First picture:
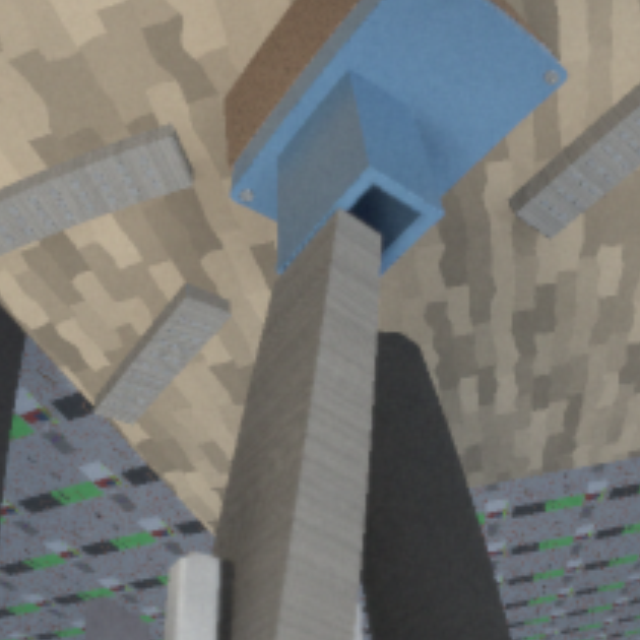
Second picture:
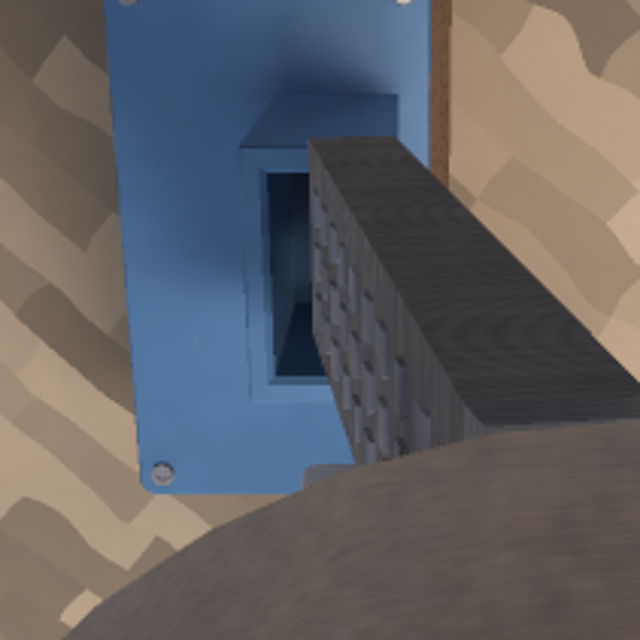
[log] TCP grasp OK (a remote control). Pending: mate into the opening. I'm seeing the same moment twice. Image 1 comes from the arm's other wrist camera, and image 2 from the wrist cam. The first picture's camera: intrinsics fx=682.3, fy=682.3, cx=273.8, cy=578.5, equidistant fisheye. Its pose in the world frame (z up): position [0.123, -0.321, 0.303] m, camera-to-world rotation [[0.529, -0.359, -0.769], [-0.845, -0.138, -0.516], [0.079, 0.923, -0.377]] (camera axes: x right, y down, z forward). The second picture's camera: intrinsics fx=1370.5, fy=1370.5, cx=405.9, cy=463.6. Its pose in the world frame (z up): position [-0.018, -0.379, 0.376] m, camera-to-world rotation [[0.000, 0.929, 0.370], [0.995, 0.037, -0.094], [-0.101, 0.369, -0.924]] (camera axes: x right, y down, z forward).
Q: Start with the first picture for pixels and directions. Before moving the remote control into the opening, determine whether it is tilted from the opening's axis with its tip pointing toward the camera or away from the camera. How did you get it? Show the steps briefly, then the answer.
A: If it were straight, the remote control would be seen about 38° from end-on
It's seen about 33° from end-on
Its back end leans 38 - 33 = 5° toward the camera, so its tip points away from the camera
Final answer: away

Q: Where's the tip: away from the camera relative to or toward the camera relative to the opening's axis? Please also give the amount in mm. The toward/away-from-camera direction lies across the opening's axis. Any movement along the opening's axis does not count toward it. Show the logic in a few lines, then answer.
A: The first picture: tip at (326, 257), opening at (358, 243)
The second picture: tip at (352, 235), opening at (320, 279)
Let g be the gap along the axis, d the offset away from the first picture's camera, and s the offset to the right in the first picture
s ≈ -9.1 mm
In the first picture it looks 2.9 mm out along the axis: 0.6 g + 0.8 d + 0.03 s = 2.9
In the second picture it looks -8.0 mm out along the axis: 0.25 g - 0.56 d + 0.79 s = -8.0
Solving: g = 2.1 mm, d = 2.4 mm
Final answer: away, 2.4 mm

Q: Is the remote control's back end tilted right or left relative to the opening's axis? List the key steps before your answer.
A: Tip at (326, 257)
50 mm back along its center line: (307, 377)
If it were straight, that would be at (335, 391)
The difference has a component of 25.9 px left
At about 4.45 px/mm, that's 25.9 / 4.45 = 5.8 mm
Its back end leans asin(5.8 / 50) = 7° that way, so its tip points right
Final answer: left
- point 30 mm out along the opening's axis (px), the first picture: (367, 315)
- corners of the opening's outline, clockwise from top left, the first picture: (372, 186), (422, 217), (345, 294), (297, 269)
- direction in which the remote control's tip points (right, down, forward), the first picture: [0.14, -0.86, 0.49]
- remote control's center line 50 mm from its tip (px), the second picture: (397, 318)
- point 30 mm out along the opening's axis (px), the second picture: (308, 329)
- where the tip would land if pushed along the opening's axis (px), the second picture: (352, 232)
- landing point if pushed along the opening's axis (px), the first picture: (325, 252)
